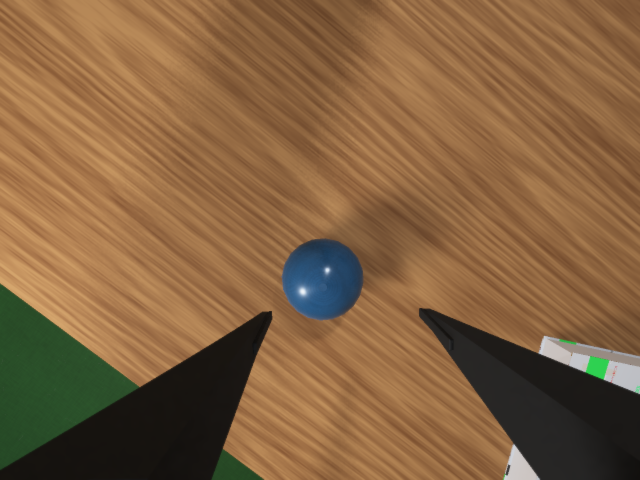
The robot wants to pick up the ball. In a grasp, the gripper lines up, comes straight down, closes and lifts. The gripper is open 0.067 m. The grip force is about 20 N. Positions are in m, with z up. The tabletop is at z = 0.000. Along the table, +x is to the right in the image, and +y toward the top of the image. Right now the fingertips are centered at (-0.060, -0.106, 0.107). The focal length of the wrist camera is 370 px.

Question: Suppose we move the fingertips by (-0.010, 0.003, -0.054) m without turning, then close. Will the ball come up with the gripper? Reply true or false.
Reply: false

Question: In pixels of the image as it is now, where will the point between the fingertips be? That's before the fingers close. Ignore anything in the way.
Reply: (323, 282)

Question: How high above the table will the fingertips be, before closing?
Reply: 0.053 m

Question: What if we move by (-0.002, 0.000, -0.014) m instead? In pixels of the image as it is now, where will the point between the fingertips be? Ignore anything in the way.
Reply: (339, 305)

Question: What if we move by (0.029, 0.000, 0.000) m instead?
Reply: (408, 313)
